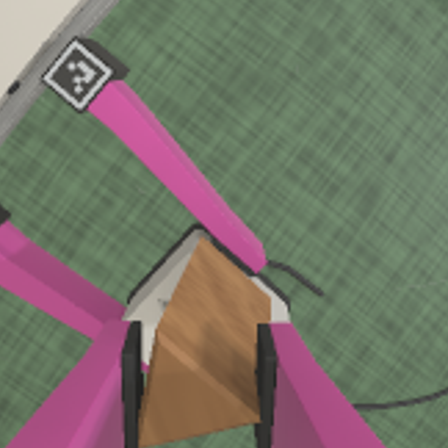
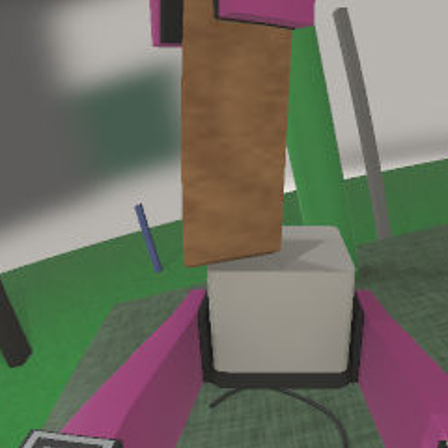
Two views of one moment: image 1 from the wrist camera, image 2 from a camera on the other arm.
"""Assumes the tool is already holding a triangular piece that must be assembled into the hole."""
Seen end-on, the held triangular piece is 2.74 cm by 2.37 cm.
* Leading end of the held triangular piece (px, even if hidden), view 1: x=219, y=284
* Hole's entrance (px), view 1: x=204, y=338
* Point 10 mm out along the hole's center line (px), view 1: x=202, y=351
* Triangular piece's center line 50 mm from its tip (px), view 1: x=198, y=354
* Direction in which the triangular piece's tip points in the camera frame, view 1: [0.10, -0.32, 0.94]
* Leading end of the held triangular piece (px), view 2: x=222, y=251
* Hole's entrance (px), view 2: x=281, y=245
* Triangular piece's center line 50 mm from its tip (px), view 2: x=225, y=63
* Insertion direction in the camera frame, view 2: [0.00, 0.92, 0.38]
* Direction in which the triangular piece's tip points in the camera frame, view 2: [-0.05, 0.91, 0.42]
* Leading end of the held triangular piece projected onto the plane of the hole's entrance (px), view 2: x=222, y=254
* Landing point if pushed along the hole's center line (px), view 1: x=219, y=284

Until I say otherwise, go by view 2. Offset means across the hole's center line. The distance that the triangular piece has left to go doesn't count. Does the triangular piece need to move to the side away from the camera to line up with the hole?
Yes

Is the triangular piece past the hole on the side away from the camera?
No

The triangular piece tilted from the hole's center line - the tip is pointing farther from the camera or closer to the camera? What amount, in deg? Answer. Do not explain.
Farther, 3 degrees

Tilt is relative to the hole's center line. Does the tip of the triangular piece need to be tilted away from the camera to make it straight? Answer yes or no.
no

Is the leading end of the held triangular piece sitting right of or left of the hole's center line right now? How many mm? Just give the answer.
Left, 16.4 mm

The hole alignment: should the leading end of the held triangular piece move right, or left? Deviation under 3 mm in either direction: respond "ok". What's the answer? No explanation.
Right

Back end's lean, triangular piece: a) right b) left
a

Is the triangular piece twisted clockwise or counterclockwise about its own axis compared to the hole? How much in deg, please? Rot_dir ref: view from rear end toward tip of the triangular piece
Clockwise, 30 degrees

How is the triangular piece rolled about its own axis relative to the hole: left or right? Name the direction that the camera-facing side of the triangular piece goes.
Left
